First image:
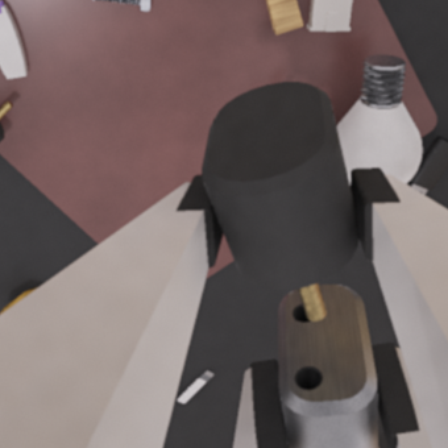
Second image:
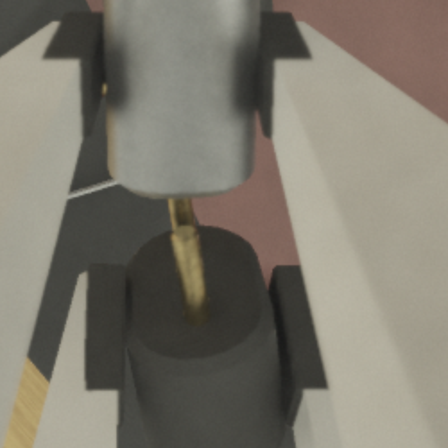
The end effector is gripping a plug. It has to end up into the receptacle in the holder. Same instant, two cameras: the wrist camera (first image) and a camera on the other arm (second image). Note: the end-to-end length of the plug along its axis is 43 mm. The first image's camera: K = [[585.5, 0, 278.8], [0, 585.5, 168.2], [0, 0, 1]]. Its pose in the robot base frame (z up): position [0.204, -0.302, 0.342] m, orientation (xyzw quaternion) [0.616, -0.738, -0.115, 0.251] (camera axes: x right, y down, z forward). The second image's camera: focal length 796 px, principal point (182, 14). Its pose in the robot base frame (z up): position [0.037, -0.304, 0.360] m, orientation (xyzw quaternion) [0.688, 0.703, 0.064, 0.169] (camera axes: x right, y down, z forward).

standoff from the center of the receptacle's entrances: 13 mm

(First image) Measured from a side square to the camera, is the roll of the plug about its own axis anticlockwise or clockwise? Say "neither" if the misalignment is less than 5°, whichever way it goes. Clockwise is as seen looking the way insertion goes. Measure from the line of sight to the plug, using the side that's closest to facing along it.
clockwise
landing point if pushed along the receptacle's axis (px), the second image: (179, 132)
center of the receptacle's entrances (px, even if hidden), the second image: (202, 147)
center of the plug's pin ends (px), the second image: (179, 200)
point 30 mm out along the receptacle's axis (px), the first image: (294, 245)

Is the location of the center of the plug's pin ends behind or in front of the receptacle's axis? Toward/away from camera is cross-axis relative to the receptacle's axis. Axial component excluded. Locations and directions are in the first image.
behind

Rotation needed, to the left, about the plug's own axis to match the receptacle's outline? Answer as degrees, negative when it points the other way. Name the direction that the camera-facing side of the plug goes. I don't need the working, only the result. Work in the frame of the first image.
0

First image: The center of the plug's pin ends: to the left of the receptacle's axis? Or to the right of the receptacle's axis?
right

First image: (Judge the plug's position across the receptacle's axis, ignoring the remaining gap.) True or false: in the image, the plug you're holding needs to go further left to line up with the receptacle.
True
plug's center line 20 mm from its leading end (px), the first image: (294, 216)
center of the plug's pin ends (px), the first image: (314, 283)
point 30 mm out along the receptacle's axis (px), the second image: (200, 306)

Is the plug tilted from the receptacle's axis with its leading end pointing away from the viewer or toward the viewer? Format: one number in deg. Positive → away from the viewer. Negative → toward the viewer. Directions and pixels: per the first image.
-1
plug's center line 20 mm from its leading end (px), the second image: (195, 297)
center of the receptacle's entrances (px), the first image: (306, 343)
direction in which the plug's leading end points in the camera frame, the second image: [-0.14, -0.94, -0.31]

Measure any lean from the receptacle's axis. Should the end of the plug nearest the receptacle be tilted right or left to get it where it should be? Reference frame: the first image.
left

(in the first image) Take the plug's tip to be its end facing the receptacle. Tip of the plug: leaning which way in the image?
Right
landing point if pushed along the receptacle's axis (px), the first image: (318, 322)
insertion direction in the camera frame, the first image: [0.11, 0.83, 0.54]
